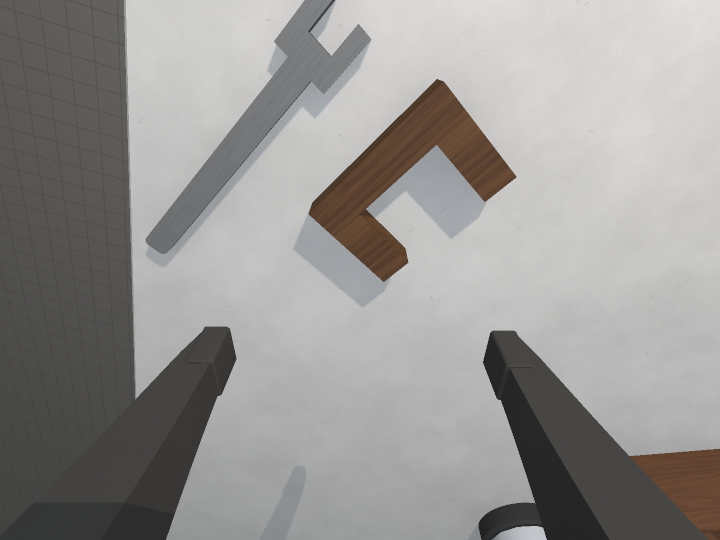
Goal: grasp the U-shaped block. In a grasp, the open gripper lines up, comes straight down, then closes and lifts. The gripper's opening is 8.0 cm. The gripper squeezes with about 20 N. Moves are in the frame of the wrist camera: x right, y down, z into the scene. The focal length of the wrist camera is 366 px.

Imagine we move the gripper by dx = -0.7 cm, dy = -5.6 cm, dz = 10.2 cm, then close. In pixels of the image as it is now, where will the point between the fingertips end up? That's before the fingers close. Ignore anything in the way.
[348, 216]

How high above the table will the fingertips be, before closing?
1.5 cm

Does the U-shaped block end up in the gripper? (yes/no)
yes
